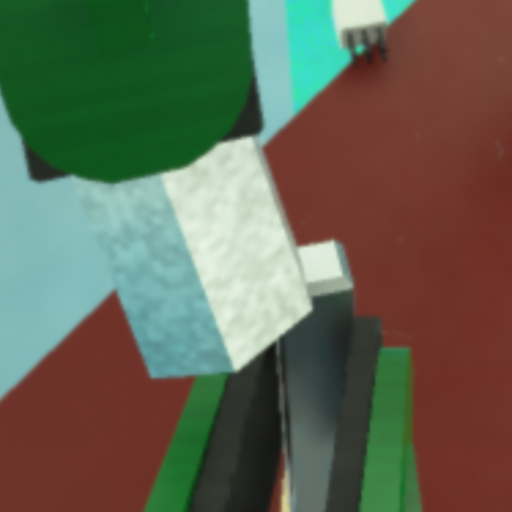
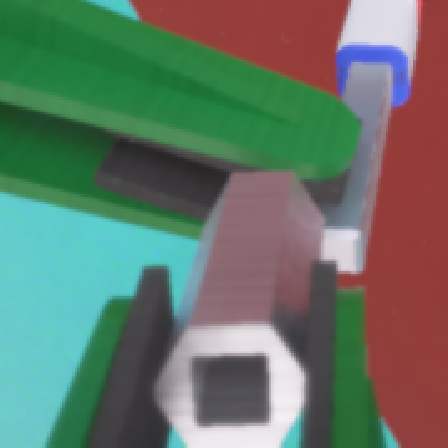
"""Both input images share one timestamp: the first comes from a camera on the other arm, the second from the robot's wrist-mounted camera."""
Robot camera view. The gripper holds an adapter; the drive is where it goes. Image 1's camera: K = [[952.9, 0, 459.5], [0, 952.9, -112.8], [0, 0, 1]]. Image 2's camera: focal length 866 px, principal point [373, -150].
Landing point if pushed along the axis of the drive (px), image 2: [269, 206]
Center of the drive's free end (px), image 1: [310, 263]
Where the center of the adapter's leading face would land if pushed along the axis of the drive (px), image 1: [235, 341]
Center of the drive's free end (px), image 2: [334, 255]
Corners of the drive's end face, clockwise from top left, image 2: [311, 236], [355, 239], [357, 274], [314, 270]

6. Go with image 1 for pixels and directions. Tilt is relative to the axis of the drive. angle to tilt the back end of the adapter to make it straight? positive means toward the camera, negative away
+8°
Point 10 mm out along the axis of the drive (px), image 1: [304, 159]
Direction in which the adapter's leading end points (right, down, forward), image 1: [0.28, 0.94, 0.19]
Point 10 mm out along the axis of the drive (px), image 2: [319, 328]
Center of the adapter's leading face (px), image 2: [265, 219]
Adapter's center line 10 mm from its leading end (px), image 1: [189, 203]
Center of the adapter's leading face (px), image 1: [233, 320]
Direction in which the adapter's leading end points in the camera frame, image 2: [-0.02, -0.12, 0.99]
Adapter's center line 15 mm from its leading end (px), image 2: [248, 302]

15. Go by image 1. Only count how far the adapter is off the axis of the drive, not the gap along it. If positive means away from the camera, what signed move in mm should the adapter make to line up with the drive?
+8 mm

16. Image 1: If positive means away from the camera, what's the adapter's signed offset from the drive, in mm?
-8 mm
